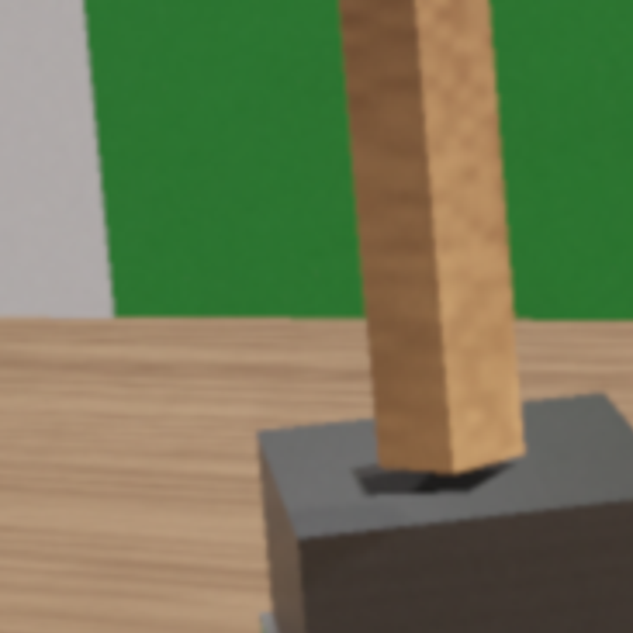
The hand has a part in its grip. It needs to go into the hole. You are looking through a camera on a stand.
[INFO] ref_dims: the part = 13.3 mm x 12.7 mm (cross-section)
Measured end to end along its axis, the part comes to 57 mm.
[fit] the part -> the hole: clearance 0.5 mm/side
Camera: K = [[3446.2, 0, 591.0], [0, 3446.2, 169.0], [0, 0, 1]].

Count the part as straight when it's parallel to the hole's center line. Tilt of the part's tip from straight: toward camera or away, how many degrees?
Toward, 2°

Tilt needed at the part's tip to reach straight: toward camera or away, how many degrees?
Away, 2°

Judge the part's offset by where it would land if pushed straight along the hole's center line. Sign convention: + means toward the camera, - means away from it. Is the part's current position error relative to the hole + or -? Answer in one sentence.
The error is +.

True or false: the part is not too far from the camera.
True

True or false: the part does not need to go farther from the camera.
False

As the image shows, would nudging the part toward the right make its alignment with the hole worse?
Yes
